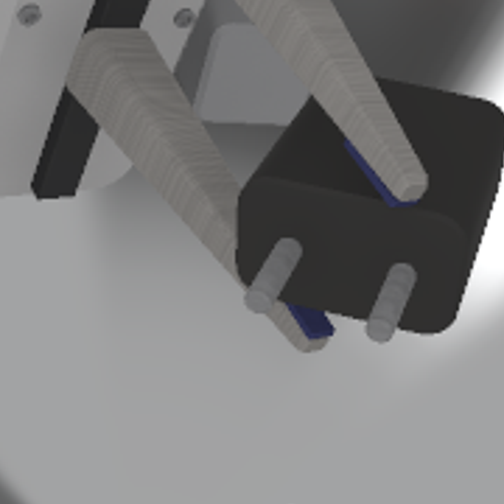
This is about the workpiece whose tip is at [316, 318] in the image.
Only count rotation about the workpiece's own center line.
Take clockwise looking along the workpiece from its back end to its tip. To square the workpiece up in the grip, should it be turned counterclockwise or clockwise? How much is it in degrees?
21 deg counterclockwise
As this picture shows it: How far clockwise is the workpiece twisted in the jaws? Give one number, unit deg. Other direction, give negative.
-21
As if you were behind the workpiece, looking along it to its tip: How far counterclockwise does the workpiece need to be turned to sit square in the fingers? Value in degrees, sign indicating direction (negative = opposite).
21
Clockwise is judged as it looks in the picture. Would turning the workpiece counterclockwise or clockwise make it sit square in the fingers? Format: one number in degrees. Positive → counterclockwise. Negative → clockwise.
-21
